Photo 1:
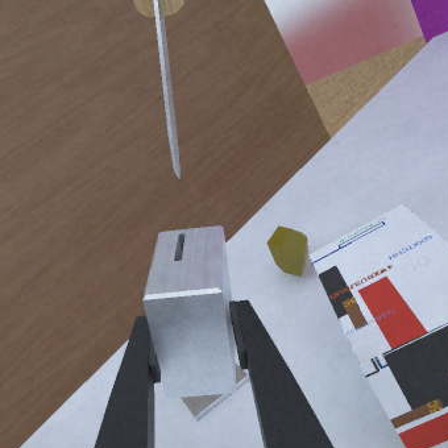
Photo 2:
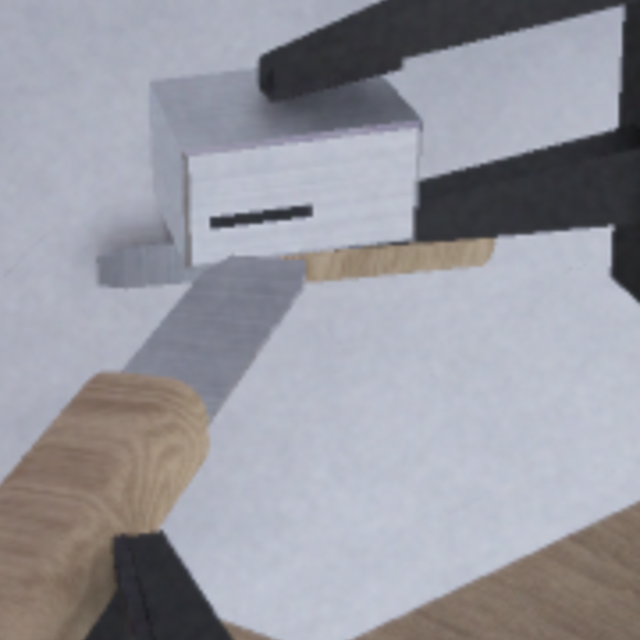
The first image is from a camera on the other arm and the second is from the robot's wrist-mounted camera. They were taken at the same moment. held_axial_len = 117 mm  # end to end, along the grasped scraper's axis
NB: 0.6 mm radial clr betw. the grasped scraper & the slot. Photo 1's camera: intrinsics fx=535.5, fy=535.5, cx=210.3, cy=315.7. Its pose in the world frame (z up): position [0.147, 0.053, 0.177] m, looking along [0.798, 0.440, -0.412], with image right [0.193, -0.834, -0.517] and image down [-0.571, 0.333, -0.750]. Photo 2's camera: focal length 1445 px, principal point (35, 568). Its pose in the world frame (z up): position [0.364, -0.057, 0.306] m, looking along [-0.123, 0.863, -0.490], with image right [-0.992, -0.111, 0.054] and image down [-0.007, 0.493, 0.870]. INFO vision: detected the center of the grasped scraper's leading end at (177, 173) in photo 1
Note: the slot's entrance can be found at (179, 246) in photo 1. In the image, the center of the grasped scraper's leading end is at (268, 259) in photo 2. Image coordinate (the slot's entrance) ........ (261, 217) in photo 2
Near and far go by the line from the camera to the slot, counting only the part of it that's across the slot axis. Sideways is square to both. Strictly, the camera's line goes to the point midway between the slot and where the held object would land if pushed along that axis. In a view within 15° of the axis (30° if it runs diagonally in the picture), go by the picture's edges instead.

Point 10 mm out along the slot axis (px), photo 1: (174, 217)
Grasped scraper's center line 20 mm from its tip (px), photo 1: (169, 106)
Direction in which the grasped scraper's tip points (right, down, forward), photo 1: [0.11, 0.99, 0.04]
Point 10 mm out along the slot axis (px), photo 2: (274, 240)
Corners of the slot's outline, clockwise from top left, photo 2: (209, 217), (313, 204), (313, 216), (210, 229)
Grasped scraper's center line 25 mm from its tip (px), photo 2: (214, 330)
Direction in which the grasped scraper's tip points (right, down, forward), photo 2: [0.44, -0.58, 0.69]
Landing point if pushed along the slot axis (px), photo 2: (240, 206)
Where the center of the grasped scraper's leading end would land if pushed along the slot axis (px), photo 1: (188, 240)
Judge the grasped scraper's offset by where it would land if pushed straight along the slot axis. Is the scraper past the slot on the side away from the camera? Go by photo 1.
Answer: Yes
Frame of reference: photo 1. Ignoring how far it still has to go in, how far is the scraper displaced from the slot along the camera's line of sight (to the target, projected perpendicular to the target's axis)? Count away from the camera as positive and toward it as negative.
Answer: +3.5 mm
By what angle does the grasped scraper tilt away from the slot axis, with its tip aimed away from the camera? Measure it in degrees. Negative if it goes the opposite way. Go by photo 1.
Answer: -31
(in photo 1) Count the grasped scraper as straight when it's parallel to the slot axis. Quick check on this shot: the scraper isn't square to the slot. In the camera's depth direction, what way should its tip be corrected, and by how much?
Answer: Away from the camera, 31°
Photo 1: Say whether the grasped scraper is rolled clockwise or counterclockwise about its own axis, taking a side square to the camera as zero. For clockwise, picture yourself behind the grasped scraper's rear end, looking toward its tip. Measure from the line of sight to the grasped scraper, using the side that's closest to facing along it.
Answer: Clockwise
